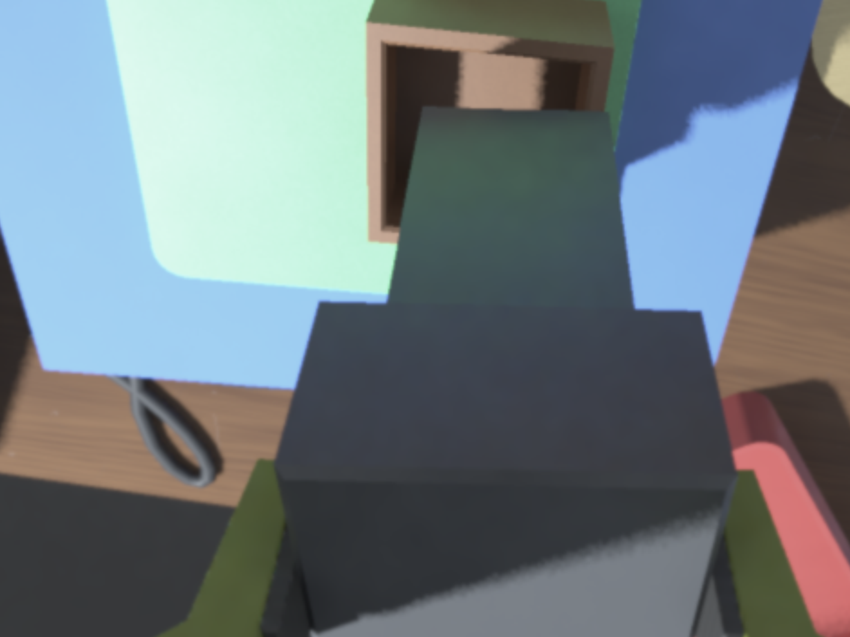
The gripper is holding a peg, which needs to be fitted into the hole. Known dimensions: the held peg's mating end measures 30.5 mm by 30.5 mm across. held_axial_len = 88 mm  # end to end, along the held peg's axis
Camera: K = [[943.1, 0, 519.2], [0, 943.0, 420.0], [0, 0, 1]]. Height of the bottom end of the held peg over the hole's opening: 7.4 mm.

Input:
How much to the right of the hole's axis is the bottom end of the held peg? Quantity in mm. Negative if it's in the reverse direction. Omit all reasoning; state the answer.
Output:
6.0
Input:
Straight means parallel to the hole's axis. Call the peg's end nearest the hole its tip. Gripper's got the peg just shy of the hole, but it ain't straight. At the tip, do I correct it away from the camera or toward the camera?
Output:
Away
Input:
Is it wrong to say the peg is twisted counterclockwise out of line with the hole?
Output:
No
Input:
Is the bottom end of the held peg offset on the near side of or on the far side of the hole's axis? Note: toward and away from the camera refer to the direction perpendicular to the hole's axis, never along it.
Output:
Far side
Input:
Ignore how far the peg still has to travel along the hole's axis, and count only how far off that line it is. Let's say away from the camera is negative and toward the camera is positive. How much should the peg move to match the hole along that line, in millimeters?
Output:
+3.6 mm
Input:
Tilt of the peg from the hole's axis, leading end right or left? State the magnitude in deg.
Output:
0 degrees
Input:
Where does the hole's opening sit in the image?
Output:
[482, 152]
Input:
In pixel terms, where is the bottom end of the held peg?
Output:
[514, 192]
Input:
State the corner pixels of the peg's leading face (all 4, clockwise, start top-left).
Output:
[422, 106], [608, 111], [594, 267], [430, 263]
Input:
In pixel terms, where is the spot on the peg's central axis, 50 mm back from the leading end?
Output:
[509, 379]
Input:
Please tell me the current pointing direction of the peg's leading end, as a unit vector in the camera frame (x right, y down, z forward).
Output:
[0.01, -0.69, 0.73]
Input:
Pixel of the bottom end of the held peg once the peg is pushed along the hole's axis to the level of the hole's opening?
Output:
[514, 172]
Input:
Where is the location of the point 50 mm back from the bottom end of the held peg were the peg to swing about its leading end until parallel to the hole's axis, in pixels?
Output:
[510, 370]
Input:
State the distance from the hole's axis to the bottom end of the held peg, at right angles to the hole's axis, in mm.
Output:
7.0 mm
